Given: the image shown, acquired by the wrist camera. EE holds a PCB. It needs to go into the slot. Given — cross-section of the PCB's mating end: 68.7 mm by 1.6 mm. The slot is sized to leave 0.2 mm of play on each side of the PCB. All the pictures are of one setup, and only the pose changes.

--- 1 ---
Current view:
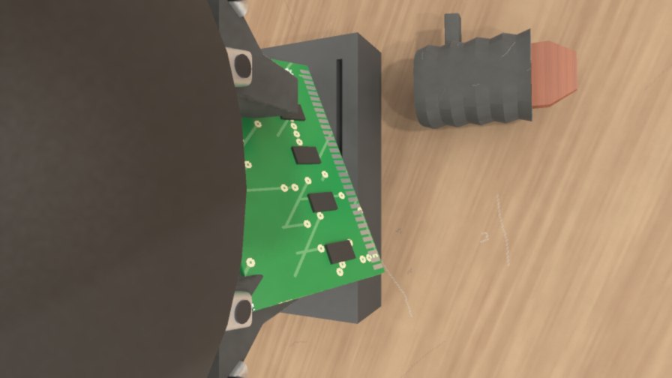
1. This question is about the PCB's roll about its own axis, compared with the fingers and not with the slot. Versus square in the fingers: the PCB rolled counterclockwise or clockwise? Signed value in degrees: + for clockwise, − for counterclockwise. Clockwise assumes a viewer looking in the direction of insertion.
-25
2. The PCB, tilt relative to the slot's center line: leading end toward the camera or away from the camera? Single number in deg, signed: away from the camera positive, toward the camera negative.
-20
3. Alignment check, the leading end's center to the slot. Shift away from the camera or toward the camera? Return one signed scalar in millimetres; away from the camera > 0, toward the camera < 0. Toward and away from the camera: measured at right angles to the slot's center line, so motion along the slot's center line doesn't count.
3.7
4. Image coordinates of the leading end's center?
x=342, y=162
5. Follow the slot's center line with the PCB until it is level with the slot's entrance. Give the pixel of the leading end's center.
x=350, y=163
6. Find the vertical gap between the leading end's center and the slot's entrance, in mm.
6.5 mm

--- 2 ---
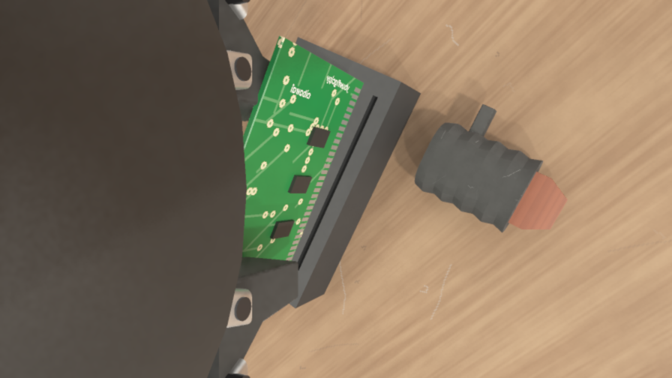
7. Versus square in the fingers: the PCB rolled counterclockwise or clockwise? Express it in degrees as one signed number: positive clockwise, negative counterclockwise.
25
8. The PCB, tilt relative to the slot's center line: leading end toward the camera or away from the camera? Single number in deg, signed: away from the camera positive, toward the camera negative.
1
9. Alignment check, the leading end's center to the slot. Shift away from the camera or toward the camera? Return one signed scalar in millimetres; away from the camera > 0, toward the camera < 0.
4.6
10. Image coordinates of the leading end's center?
x=318, y=187
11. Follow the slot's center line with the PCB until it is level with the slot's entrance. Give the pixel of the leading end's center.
x=345, y=186
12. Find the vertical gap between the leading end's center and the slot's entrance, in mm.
18.4 mm

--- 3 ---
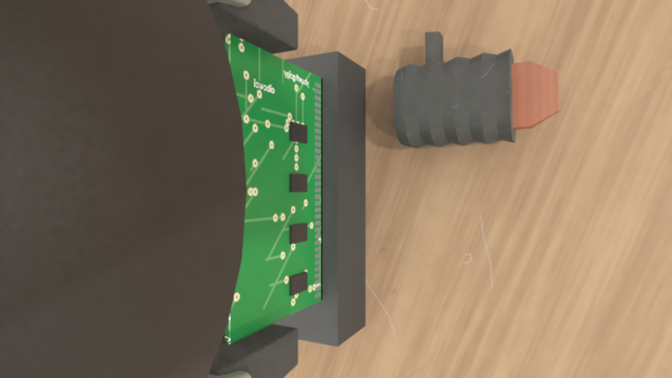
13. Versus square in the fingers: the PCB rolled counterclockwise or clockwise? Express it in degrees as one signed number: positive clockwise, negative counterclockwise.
0
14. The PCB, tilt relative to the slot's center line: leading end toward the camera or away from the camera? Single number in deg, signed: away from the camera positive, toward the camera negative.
0
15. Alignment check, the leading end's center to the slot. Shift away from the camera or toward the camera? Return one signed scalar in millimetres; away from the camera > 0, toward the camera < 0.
0.0
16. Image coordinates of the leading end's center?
x=318, y=188
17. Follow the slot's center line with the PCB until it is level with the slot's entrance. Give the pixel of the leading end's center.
x=319, y=188
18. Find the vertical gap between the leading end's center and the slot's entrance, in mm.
0.6 mm

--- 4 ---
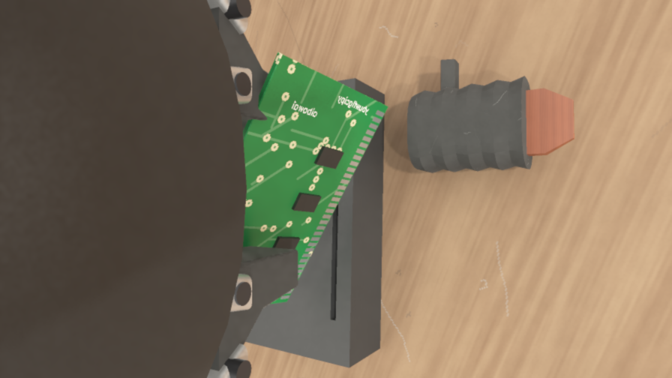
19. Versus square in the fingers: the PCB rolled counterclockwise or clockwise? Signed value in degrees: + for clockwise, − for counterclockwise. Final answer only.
30
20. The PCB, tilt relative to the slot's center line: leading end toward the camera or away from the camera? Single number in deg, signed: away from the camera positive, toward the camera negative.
-7
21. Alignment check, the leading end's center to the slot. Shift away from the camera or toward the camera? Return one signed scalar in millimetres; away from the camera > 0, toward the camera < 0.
3.1
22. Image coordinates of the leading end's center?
x=333, y=208
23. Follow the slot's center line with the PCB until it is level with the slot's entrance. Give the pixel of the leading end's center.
x=343, y=209
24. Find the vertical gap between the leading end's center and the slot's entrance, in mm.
6.4 mm

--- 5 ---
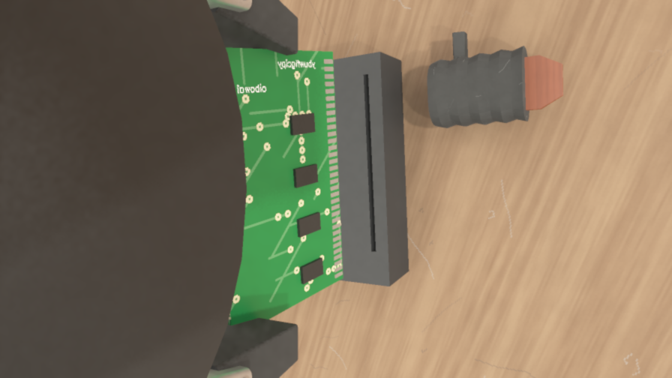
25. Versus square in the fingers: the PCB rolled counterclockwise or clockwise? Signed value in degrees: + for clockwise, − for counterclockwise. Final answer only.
7
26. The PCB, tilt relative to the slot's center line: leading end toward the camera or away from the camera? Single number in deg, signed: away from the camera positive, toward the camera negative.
-13
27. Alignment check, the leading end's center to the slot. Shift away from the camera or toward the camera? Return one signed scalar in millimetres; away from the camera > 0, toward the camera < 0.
7.8
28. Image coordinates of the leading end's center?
x=336, y=171
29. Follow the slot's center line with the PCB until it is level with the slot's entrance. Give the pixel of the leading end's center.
x=388, y=164
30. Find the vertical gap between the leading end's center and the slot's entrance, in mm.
40.0 mm

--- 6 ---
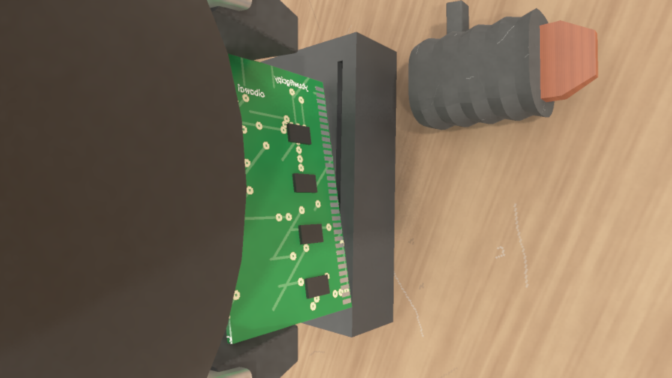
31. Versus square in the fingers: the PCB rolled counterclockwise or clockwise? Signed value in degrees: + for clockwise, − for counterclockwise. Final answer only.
-11
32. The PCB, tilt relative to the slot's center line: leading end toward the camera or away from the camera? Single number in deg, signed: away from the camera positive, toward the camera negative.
1
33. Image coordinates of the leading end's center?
x=335, y=191
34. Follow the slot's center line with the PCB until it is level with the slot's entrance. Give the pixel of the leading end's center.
x=337, y=191
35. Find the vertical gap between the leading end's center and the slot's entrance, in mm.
1.1 mm

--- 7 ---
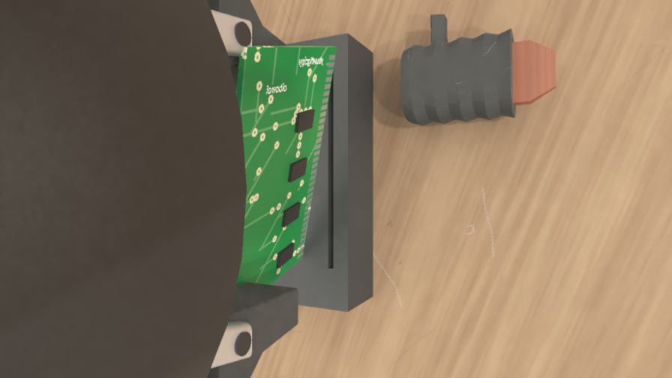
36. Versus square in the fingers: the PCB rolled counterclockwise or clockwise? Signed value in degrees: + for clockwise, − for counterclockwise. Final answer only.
19
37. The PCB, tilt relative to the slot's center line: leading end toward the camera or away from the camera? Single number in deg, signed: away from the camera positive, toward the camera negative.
3
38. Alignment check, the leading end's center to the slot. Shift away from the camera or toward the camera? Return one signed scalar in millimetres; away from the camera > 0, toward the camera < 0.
0.1
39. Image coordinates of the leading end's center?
x=315, y=161
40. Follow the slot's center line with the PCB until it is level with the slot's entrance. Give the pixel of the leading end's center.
x=330, y=163
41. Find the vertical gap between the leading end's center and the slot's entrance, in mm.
10.1 mm

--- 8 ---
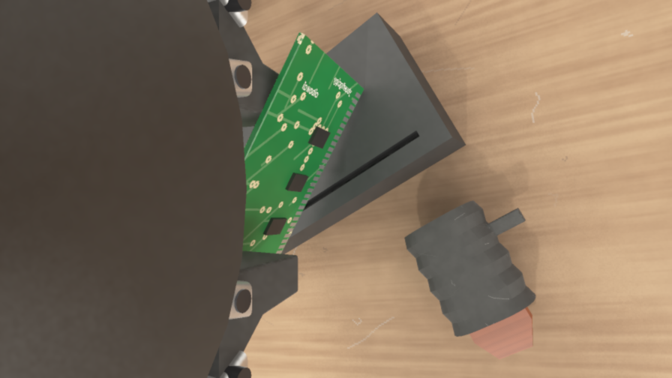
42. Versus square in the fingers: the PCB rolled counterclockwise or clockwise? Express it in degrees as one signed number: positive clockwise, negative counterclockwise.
28
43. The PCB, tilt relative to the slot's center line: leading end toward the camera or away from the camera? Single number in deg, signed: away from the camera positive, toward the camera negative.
6
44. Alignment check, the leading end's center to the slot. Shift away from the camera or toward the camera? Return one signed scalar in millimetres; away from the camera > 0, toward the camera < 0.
-2.9
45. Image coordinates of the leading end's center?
x=311, y=188
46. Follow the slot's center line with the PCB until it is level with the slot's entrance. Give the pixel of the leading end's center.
x=317, y=188
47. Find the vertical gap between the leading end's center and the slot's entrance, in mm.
3.8 mm
